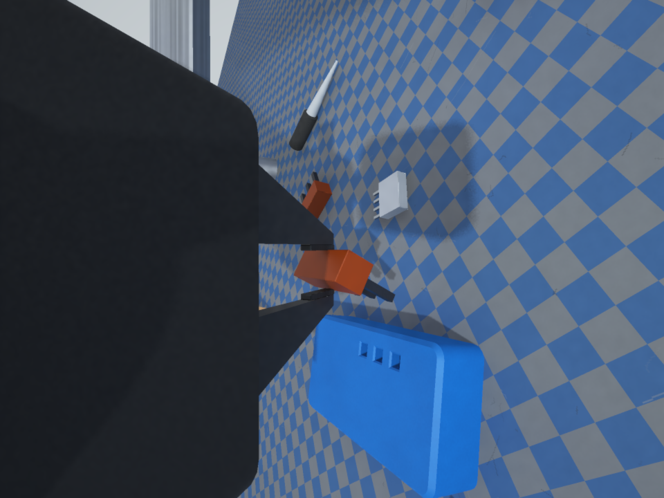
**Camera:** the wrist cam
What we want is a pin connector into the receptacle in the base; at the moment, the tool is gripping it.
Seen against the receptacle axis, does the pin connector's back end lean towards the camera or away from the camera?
towards
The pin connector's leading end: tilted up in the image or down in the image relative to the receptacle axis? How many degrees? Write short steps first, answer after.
Leading end at [373, 294]
30 mm back along its center line: [321, 265]
If it were straight, that would be at [313, 288]
The difference has a component of 23.1 px up in the image
At about 2.42 px/mm, that's 23.1 / 2.42 = 9.5 mm
Its back end leans asin(9.5 / 30) = 18° that way, so its leading end points down in the image
So: down, 18°
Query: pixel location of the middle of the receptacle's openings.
[377, 355]
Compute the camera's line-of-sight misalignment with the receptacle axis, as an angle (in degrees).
54°
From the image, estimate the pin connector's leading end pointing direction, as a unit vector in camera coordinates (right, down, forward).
[0.77, 0.46, 0.44]
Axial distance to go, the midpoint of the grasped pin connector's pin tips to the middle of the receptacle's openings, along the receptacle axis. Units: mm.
4.7 mm
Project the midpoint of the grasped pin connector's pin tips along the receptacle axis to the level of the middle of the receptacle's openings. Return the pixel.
[382, 295]
